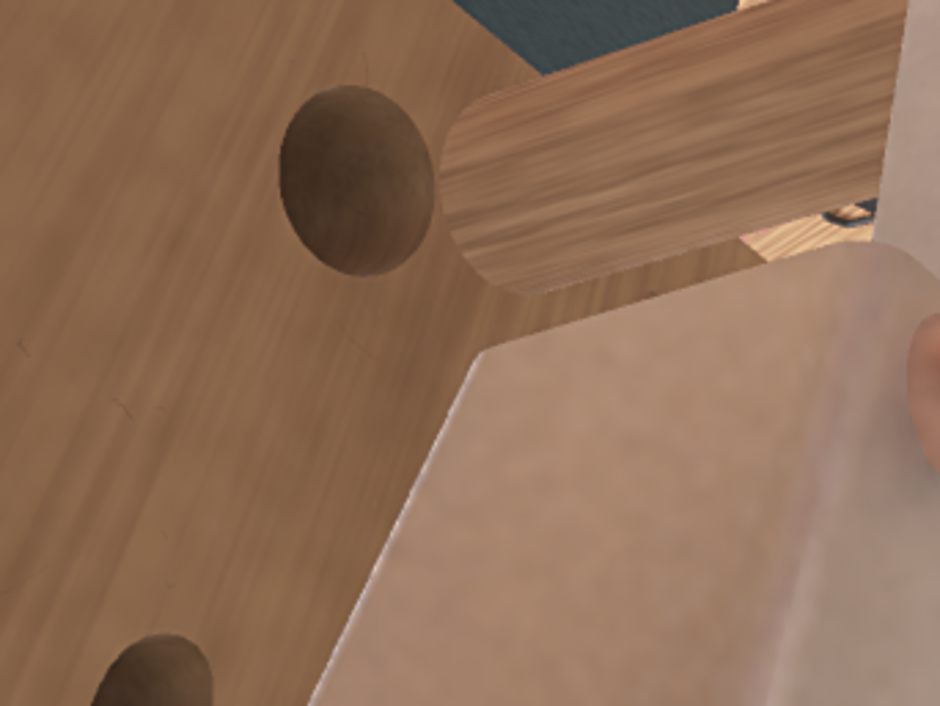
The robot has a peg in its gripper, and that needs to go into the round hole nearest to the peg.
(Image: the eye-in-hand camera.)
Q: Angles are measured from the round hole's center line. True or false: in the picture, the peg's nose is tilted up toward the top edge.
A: False

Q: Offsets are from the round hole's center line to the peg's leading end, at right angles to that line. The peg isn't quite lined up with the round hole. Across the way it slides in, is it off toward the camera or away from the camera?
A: toward

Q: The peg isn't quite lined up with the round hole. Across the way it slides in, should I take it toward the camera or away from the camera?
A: away

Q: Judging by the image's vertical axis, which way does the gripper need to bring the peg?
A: Up

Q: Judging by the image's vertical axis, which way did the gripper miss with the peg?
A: Down
